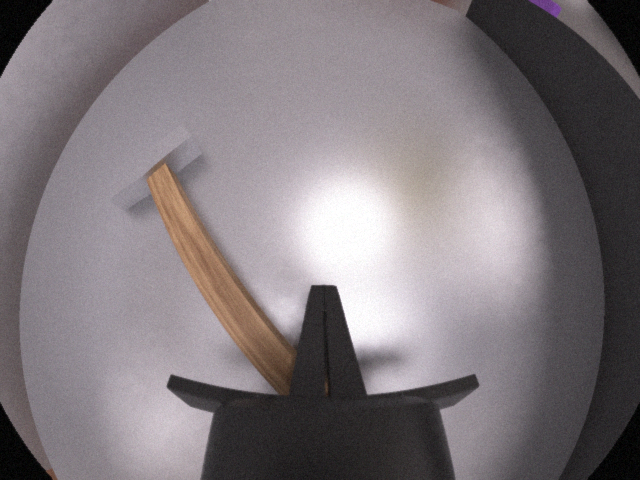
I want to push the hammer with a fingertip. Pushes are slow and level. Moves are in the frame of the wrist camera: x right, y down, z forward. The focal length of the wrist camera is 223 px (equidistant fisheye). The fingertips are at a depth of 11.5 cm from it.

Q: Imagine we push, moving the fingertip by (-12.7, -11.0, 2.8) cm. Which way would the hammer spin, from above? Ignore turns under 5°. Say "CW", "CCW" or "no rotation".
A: CCW
